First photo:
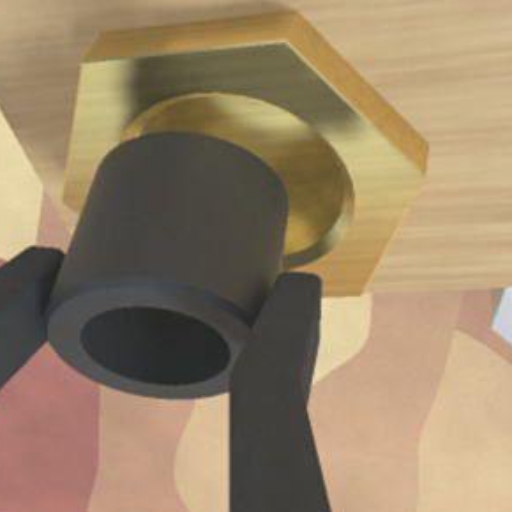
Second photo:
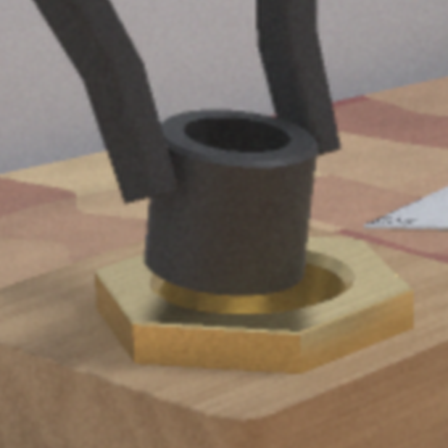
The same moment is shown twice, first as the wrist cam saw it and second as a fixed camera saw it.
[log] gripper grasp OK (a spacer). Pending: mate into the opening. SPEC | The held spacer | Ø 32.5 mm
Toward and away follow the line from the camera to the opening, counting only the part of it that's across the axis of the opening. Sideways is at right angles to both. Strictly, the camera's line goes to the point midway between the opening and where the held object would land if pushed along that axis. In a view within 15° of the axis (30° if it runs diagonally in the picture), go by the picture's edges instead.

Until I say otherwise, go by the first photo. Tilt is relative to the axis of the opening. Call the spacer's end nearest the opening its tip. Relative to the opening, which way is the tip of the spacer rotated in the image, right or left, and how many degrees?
Left, 6 degrees
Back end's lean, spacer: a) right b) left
a
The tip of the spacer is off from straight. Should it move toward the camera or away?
away
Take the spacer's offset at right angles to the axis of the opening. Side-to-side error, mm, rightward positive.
-6.1 mm
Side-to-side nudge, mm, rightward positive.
6.1 mm
